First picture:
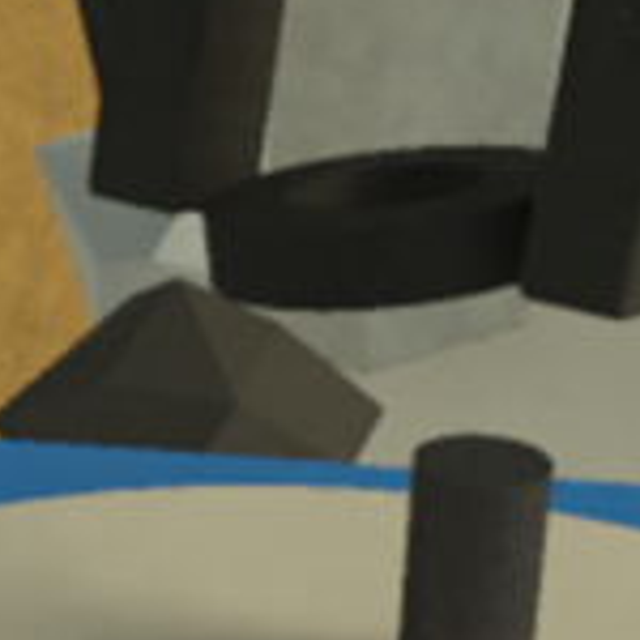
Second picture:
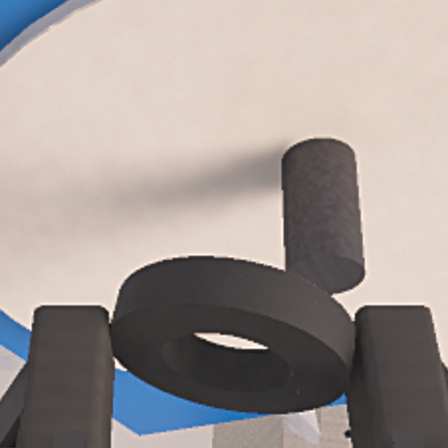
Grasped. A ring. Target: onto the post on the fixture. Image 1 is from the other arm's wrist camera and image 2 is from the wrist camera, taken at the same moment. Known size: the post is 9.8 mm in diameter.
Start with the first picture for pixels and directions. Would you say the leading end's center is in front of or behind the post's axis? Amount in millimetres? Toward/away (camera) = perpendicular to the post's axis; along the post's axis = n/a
behind, 11.3 mm
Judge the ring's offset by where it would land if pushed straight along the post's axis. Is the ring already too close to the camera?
No
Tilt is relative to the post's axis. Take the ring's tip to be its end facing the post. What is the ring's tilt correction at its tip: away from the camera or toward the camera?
The tip needs 4.0° away from the camera.
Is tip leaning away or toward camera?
toward
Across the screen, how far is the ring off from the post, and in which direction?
7.3 mm to the left
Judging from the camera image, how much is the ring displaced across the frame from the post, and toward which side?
7.3 mm toward the left
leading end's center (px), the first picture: (394, 263)
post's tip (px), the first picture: (483, 459)
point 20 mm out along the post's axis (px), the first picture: (509, 174)
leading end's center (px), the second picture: (235, 319)
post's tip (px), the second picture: (325, 276)
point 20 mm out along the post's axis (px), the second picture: (334, 429)
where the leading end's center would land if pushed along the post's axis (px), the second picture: (235, 243)
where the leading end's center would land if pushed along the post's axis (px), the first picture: (385, 395)
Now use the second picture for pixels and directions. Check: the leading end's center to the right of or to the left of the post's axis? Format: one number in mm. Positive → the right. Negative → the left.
-10.5
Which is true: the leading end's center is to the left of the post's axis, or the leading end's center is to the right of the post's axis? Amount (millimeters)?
left, 10.5 mm
